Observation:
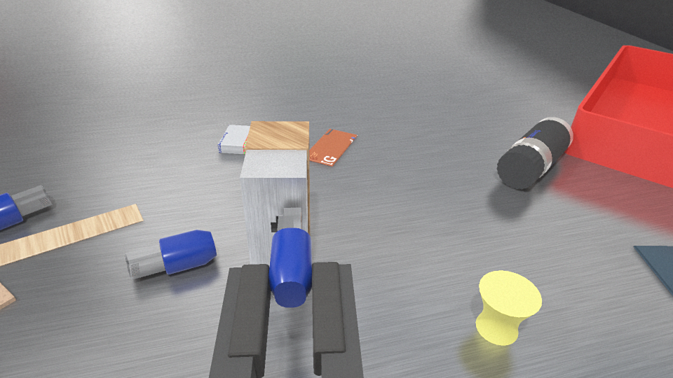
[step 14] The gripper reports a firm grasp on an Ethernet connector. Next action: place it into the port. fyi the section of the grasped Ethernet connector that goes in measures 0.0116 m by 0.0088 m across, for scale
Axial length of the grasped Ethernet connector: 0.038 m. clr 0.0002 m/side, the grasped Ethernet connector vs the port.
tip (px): (293,218)
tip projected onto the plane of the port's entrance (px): (293,215)
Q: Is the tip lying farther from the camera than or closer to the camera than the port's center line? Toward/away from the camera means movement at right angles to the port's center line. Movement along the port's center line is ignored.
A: closer
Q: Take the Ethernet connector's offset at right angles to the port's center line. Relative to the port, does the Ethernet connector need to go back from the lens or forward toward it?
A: Back from the lens, 6.7 mm.
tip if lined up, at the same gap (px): (284,231)
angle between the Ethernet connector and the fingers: 0.0°
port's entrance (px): (285,227)
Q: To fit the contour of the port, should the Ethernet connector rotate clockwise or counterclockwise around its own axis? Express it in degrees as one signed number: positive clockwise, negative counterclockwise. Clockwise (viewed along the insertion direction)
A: 0.9
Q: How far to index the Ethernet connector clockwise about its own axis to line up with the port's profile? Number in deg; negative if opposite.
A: 0.9
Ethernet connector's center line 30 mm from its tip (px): (290,275)
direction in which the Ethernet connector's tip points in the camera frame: [-0.05, -0.59, 0.81]
